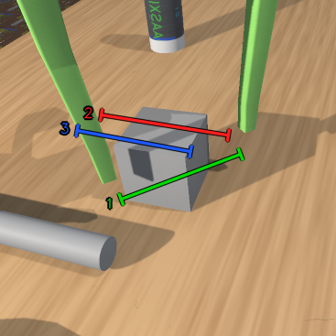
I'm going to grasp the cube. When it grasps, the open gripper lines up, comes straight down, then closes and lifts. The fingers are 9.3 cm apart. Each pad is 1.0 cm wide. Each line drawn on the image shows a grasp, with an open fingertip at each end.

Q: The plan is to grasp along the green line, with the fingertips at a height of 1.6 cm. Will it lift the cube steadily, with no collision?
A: No
